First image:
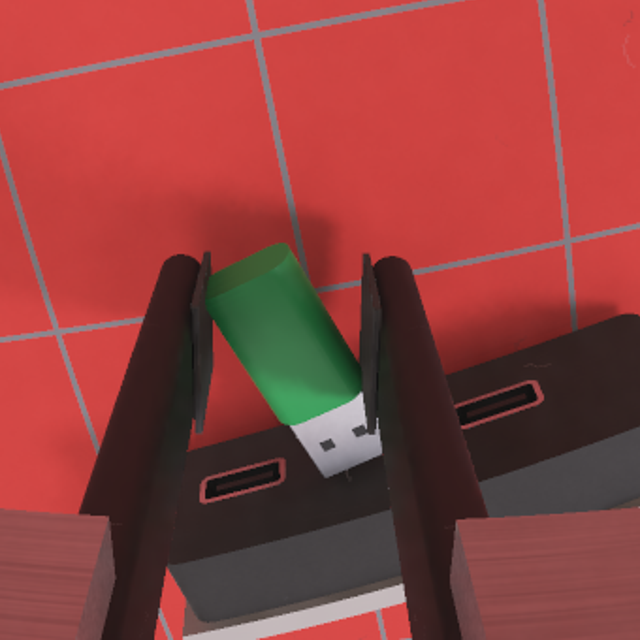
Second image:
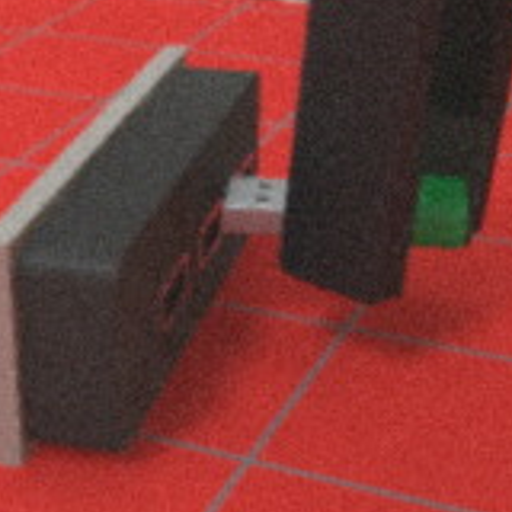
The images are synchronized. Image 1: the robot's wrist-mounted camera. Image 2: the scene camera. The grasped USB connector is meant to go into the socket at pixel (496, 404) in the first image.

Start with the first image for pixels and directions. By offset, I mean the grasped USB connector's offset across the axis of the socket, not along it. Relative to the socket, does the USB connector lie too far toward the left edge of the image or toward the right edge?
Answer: It lies too far toward the left edge.
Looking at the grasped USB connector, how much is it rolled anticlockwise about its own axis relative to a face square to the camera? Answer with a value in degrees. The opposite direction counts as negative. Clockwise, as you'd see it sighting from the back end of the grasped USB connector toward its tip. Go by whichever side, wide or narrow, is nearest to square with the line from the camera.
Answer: -15.0
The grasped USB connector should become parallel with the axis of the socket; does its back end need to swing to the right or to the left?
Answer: Right
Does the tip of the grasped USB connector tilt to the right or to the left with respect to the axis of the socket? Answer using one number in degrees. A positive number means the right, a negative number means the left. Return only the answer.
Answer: +8.7
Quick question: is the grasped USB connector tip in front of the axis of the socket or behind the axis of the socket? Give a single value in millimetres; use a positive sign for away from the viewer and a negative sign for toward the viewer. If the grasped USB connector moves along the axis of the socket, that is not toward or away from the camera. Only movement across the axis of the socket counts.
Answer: -3.4
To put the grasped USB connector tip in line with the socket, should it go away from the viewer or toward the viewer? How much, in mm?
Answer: 3.4 mm away
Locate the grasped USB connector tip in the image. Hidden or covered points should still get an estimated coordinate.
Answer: (359, 455)
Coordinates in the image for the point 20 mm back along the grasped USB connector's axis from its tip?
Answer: (297, 358)
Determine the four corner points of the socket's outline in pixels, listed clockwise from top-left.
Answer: (454, 408), (531, 382), (539, 400), (460, 427)
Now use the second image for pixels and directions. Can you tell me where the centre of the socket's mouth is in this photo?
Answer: (175, 291)
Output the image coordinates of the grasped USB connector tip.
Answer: (226, 204)
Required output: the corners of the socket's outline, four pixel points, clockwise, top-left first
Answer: (186, 257), (186, 288), (163, 326), (163, 293)
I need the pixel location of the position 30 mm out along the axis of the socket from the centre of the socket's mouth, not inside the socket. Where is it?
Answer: (383, 315)
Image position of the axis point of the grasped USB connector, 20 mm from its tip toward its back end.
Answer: (356, 209)
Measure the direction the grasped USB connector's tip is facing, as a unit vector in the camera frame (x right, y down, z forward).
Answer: [-0.99, -0.06, 0.16]
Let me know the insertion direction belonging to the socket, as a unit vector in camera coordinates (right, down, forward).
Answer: [-0.95, -0.13, 0.29]
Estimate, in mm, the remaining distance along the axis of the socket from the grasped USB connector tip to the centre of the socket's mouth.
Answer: 2.1 mm
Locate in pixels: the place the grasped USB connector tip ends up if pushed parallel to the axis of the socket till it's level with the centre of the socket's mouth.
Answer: (213, 203)
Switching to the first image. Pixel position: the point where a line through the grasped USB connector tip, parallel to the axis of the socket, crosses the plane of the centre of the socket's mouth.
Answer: (363, 465)
